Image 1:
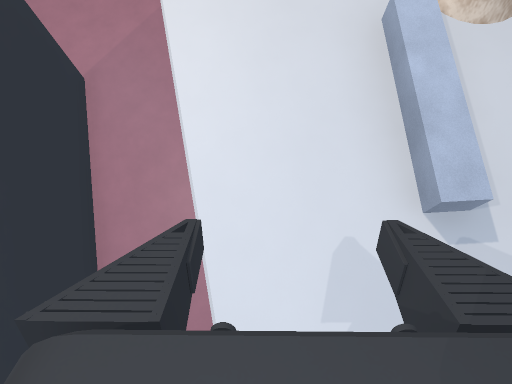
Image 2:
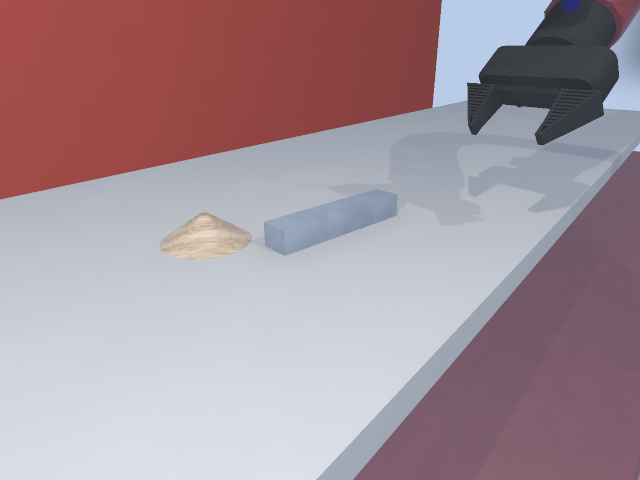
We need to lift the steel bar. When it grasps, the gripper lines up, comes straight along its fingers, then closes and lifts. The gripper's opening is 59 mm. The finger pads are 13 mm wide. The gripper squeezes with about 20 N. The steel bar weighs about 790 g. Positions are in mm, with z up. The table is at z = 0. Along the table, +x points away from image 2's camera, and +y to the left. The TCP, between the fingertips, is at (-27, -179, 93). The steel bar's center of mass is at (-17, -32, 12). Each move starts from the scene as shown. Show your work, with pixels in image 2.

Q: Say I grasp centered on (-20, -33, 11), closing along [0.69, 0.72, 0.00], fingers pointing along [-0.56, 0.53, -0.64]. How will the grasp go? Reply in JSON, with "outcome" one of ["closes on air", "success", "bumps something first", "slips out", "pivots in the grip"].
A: Open fingertips: (315, 212) and (361, 227)
Their height above the table: 11 mm
Way in: clear.
The fingers overlap it by 27 mm from their tips.
Width at the pads: 30 mm
Once gripped, the pads press on it head-on.
Weight: about 790 g
Center of mass: (336, 218)
The pads can hold that.
Answer: {"outcome": "success"}

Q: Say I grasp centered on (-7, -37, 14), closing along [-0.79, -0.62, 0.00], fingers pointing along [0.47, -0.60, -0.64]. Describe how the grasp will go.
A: Open fingertips: (322, 205) and (360, 220)
Their height above the table: 14 mm
Way in: clear.
The fingers overlap it by 22 mm from their tips.
Width at the pads: 29 mm
Once gripped, the pads press on it head-on.
Weight: about 790 g
Center of mass: (336, 218)
The pads can hold that.
Answer: It's held firmly, and lifts cleanly.

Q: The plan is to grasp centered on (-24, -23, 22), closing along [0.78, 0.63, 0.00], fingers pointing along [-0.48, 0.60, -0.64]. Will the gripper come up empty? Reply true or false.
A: Open fingertips: (308, 203) and (347, 219)
Their height above the table: 22 mm
Way in: clear.
The fingers overlap it by 10 mm from their tips.
Width at the pads: 29 mm
Once gripped, the pads press on it about 5° from head-on.
Weight: about 790 g
Center of mass: (336, 218)
The pads can hold that.
Answer: false

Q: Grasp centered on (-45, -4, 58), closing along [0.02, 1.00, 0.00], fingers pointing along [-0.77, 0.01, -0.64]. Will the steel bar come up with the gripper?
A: Open fingertips: (272, 180) and (339, 180)
Their height above the table: 58 mm
Way in: clear.
Between the pads: nothing. They close 38 mm to the side of it.
Answer: No.

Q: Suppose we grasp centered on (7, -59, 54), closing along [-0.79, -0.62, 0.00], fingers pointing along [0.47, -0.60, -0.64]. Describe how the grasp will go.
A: Open fingertips: (343, 164) and (384, 175)
Their height above the table: 54 mm
Way in: clear.
Between the pads: nothing. They close 33 mm to the side of it.
Answer: The fingers miss it, and close on air.
